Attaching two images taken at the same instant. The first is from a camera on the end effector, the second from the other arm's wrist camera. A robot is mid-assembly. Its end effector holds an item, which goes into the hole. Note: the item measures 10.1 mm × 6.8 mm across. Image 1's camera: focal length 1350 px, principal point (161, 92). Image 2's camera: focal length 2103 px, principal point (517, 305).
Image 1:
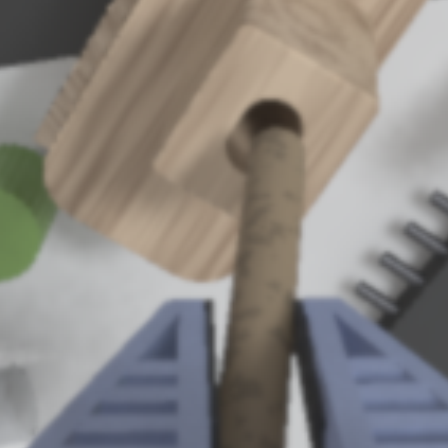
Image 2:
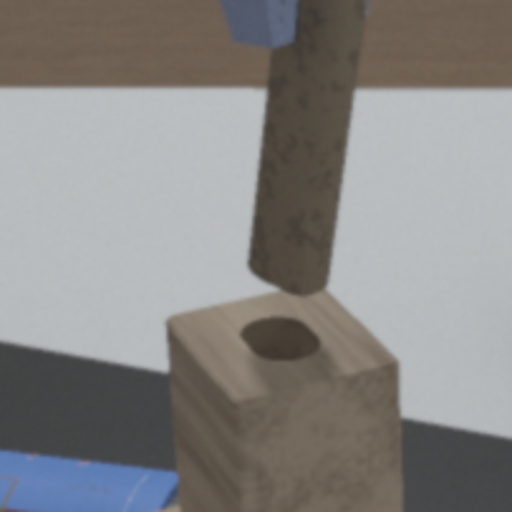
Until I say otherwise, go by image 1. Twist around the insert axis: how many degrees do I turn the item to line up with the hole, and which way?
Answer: 31°, clockwise

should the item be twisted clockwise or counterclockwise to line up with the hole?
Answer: clockwise

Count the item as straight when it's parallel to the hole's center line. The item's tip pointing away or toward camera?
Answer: toward

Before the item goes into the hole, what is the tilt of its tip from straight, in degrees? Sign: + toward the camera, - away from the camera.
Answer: +11°

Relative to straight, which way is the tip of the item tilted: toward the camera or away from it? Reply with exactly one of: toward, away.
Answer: toward

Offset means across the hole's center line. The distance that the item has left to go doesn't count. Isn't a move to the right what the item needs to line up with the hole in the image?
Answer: No

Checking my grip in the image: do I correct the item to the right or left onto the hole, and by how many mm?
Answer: Left, 2.0 mm
